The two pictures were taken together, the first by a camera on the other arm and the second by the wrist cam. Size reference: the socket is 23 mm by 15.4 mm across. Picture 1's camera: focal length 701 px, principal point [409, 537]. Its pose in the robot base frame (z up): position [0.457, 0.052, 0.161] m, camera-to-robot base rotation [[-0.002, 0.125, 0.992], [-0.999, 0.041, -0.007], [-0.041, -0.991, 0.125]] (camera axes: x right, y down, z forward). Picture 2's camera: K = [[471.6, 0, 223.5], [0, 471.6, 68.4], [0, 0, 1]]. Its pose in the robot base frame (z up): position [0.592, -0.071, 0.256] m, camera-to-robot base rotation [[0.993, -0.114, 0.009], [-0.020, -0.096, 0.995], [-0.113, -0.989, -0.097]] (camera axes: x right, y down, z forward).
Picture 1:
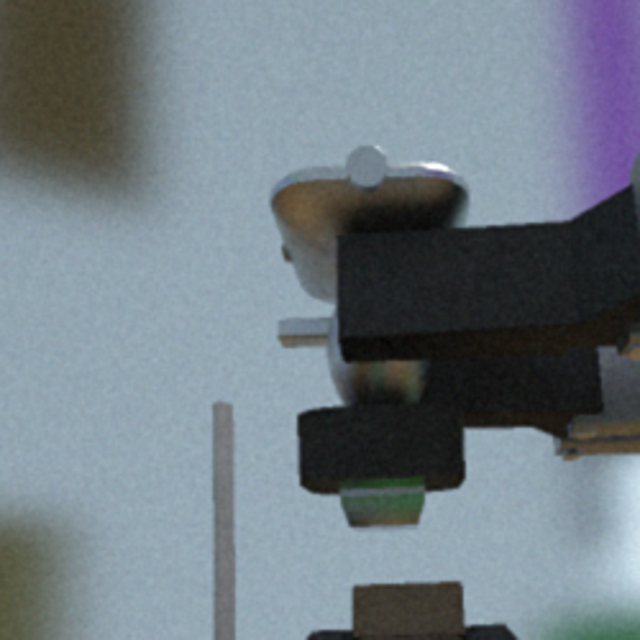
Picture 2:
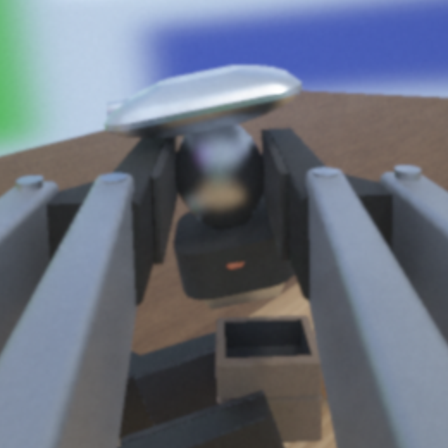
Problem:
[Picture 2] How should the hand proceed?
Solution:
Swing the grasped part's rear end 10 deg right, pivoting on its tip. Shift the grasped part 5.7 mm right and 3.4 mm towards the camera. Then push it straight in.
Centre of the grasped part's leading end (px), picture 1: [385, 528]
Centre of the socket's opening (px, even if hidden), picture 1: [407, 593]
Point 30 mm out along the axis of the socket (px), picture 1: [402, 449]
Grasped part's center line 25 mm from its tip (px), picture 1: [380, 400]
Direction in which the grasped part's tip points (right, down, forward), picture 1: [0.04, 1.00, -0.04]
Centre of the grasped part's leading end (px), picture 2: [244, 290]
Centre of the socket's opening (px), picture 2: [265, 337]
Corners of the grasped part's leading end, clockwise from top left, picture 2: [212, 284], [273, 272], [279, 296], [212, 309]
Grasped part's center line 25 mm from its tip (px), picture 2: [227, 206]
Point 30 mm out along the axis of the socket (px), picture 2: [264, 234]
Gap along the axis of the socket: 12.0 mm
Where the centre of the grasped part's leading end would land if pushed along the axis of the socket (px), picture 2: [245, 329]
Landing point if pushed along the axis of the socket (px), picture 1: [387, 589]
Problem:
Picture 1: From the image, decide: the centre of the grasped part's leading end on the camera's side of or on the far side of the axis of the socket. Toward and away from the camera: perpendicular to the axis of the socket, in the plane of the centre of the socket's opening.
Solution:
Camera's side
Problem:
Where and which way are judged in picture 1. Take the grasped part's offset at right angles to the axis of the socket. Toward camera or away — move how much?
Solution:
5.4 mm away from the camera.
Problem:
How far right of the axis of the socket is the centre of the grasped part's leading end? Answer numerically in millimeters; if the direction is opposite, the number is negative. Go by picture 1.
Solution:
-3.9
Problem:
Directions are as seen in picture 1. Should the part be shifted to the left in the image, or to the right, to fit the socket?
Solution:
It should be shifted to the right.
